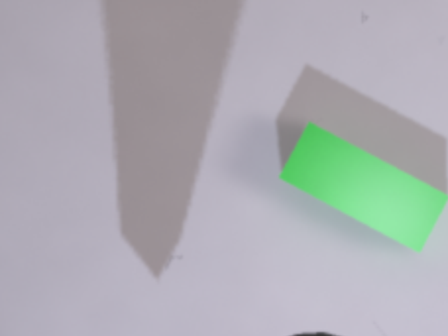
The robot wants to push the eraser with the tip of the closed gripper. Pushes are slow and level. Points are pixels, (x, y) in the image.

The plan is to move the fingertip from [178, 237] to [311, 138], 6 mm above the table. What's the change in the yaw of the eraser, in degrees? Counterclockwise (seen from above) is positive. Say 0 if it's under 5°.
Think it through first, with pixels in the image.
In the image, it goes mostly right.
The center of mass is at [364, 187].
The push's line passes above the center of mass.
Pushing right, above the center of mass, turns it clockwise.
Answer: -40
